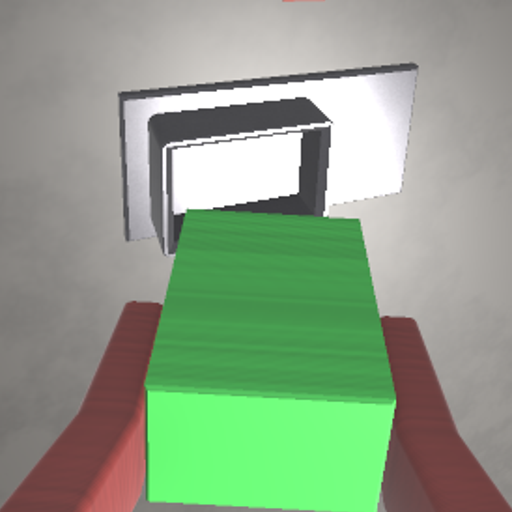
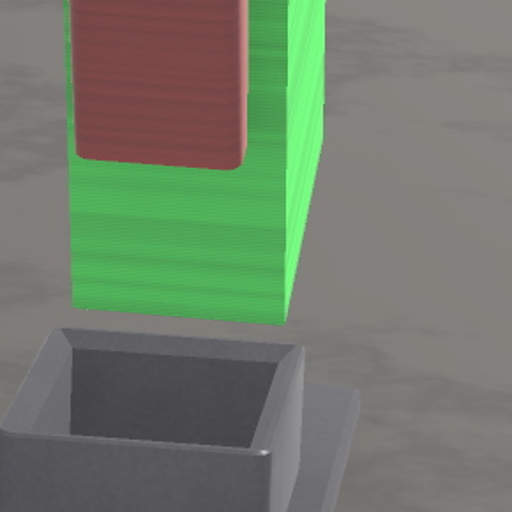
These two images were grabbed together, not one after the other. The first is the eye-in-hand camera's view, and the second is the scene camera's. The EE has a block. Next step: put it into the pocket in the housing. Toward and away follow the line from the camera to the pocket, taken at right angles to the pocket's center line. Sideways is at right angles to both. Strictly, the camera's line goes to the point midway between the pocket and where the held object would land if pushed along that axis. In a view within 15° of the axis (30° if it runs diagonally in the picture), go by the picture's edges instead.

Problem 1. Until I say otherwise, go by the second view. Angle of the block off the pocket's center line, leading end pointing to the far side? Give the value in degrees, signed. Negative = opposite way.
21.3
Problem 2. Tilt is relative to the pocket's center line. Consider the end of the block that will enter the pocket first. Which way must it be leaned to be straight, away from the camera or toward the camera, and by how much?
Toward the camera, 21.3°
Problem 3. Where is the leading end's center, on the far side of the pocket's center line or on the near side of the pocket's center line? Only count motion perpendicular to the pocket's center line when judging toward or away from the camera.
near side
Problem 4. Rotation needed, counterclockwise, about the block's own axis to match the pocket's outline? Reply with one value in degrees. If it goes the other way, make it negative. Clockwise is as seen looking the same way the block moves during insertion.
1.0
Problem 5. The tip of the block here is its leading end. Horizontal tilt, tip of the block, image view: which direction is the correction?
Left
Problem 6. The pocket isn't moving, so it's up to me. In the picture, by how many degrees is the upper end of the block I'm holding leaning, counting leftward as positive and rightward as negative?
2.2°
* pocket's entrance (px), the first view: (251, 189)
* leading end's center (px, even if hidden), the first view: (269, 259)
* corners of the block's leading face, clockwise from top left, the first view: (189, 209), (356, 219), (345, 306), (188, 297)
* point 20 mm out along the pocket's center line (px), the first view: (279, 233)
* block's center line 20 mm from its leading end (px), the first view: (268, 323)
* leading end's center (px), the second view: (201, 225)
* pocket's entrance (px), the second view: (156, 385)
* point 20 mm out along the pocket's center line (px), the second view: (162, 232)
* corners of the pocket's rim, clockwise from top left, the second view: (73, 333), (279, 348), (246, 442), (25, 426)
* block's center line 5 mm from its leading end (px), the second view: (200, 192)
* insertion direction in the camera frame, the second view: [-0.03, 0.96, 0.28]
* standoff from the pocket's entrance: 22.0 mm
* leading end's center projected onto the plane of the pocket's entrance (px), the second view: (193, 395)
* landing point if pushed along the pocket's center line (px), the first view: (239, 207)
